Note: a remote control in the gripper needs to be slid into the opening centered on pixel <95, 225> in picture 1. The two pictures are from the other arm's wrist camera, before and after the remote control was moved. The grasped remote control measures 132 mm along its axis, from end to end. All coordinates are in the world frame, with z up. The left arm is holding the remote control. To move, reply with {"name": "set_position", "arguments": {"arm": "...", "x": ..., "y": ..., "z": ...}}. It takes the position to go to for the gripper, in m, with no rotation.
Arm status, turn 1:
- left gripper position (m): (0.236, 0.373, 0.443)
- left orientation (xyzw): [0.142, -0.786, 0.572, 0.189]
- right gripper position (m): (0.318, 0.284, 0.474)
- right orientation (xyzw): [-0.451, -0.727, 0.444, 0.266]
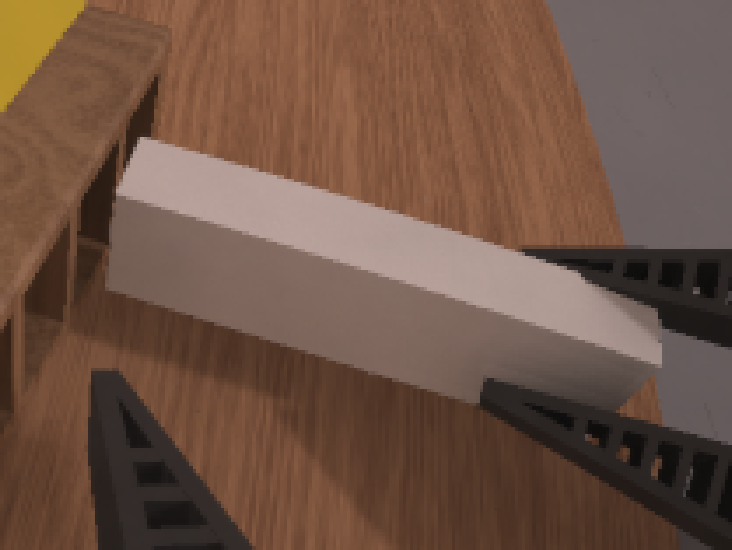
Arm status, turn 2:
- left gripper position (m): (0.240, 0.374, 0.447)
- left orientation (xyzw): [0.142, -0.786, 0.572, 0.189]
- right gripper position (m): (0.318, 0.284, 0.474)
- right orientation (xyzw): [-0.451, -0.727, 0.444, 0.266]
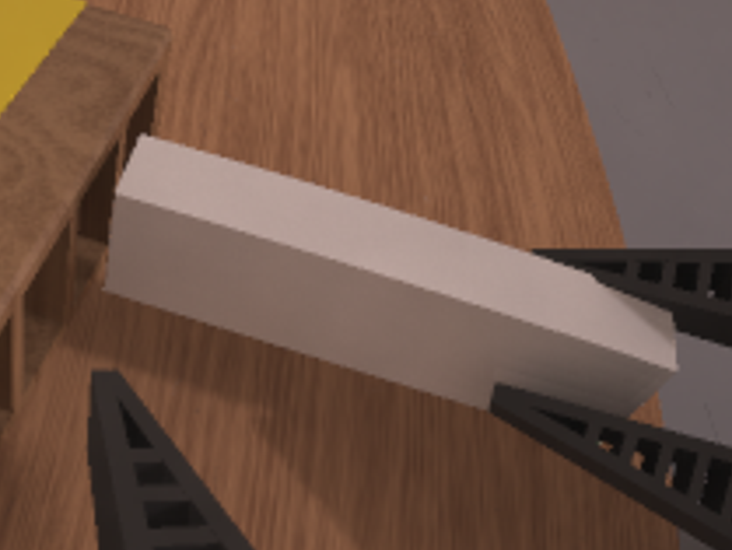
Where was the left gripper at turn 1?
(0.236, 0.373, 0.443)
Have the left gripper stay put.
{"name": "set_position", "arguments": {"arm": "left", "x": 0.240, "y": 0.374, "z": 0.447}}
